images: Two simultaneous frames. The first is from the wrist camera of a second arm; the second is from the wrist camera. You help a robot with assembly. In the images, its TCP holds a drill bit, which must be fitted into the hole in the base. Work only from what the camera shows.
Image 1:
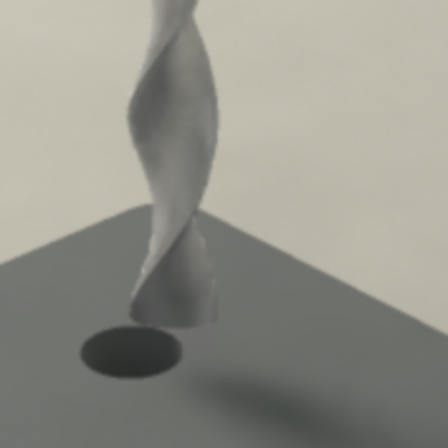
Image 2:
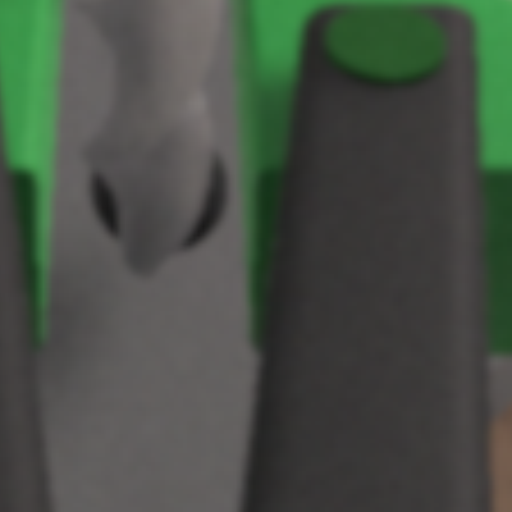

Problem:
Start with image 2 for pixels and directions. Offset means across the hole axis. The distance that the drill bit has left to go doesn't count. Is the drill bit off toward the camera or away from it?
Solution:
toward

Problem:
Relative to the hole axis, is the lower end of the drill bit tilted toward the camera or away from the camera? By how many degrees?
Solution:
away, 1 degree

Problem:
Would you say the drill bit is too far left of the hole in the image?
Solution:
Yes

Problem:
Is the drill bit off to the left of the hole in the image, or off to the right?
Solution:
It's off to the left.

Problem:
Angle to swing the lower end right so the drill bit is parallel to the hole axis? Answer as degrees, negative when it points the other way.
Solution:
-3
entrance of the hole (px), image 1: (131, 351)
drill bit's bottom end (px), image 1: (174, 317)
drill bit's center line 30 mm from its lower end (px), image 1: (172, 37)
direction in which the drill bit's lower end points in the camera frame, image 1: [0.01, 0.93, 0.35]
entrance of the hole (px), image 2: (159, 186)
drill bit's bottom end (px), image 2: (146, 217)
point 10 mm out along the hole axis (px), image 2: (166, 126)
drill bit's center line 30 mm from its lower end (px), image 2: (146, 16)
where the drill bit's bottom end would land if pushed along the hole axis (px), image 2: (143, 242)
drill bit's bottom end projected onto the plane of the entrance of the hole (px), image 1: (174, 357)
